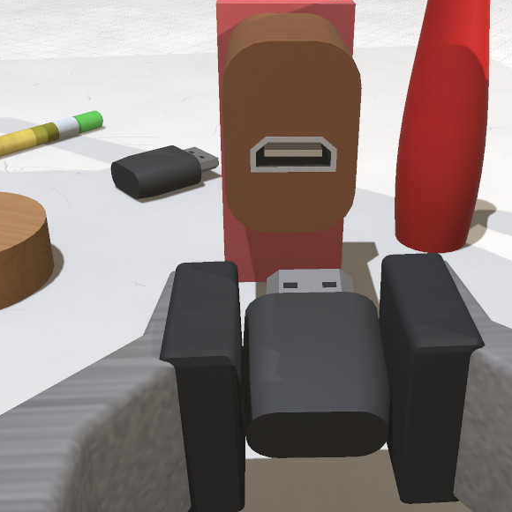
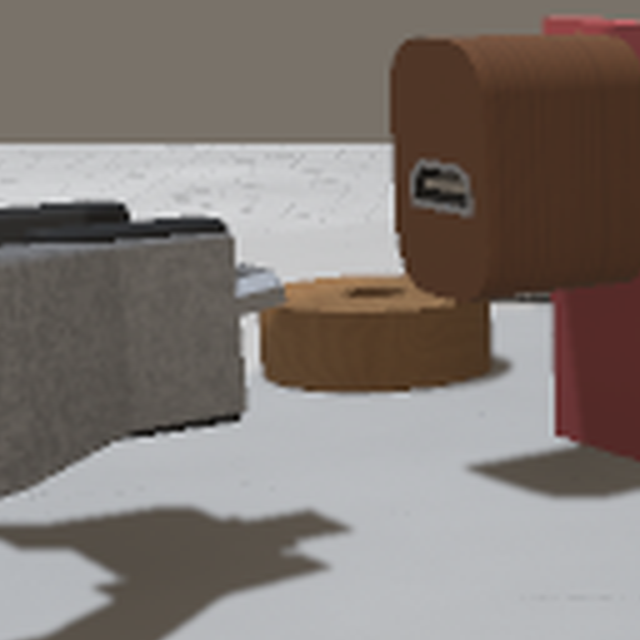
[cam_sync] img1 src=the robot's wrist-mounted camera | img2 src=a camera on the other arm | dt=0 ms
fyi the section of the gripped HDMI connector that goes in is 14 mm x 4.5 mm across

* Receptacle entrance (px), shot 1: (293, 154)
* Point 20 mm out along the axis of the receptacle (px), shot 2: (312, 197)
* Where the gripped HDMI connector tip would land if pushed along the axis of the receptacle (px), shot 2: (448, 261)
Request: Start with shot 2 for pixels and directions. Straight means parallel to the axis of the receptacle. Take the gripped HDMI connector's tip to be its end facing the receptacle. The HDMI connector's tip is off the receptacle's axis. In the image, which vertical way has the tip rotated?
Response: Up
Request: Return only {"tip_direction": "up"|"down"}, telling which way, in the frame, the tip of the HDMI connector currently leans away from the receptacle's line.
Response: {"tip_direction": "up"}
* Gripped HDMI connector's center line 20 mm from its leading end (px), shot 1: (313, 367)
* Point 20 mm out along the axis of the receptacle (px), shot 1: (299, 196)
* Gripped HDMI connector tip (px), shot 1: (309, 278)
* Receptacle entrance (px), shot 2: (440, 186)
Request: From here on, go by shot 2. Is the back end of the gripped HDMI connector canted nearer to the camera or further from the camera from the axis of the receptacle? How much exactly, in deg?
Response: Further, 3°
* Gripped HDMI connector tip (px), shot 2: (262, 282)
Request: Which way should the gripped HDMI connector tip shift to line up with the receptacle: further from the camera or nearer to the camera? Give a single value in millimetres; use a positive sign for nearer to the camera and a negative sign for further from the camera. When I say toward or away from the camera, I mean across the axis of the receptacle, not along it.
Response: +0.6
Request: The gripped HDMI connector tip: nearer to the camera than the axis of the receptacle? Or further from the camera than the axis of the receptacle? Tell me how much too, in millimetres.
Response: Further, 0.6 mm
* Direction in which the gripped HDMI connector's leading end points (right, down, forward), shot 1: [0.00, -0.61, 0.79]
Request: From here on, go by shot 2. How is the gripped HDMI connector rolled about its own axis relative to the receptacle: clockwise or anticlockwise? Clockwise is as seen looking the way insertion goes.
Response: Anticlockwise
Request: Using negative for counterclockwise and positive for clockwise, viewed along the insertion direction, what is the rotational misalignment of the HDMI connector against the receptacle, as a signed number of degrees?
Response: -2°
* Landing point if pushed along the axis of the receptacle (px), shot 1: (298, 206)
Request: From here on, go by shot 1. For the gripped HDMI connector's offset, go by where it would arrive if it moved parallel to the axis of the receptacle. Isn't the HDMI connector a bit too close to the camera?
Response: No
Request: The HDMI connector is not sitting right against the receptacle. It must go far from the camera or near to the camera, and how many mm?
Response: Near to the camera, by 11.1 mm.
